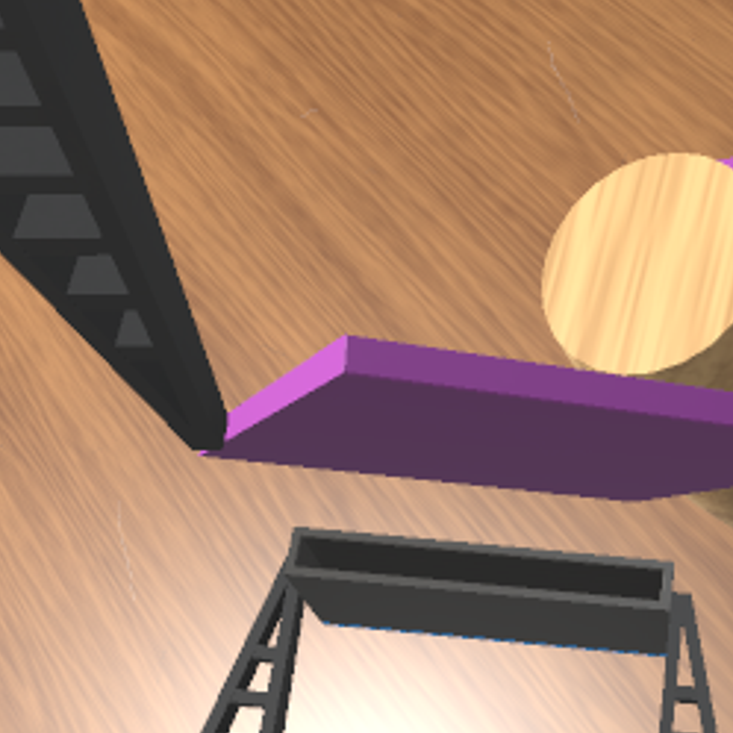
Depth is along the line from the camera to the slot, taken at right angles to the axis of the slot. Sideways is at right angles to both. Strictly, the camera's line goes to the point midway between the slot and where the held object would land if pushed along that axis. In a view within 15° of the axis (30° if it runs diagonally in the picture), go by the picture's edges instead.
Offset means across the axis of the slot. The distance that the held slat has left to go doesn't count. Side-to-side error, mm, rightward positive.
-2 mm
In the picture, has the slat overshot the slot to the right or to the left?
It has overshot to the left.
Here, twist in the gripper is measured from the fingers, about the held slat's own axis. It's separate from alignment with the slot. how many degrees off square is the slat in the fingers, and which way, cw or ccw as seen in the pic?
3.9° cw
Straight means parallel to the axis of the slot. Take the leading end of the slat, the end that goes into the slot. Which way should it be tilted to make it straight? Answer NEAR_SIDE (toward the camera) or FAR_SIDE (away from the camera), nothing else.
NEAR_SIDE
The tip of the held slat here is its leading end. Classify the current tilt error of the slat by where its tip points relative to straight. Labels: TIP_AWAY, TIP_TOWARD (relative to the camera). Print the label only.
TIP_AWAY
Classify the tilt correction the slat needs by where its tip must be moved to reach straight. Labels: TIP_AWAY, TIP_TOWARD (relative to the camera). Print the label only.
TIP_TOWARD
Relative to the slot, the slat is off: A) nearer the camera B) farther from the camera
A
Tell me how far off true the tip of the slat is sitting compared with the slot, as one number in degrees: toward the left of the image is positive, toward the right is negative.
18.5°
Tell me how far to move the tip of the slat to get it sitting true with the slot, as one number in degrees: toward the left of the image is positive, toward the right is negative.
-18.5°
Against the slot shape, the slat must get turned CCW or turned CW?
CW
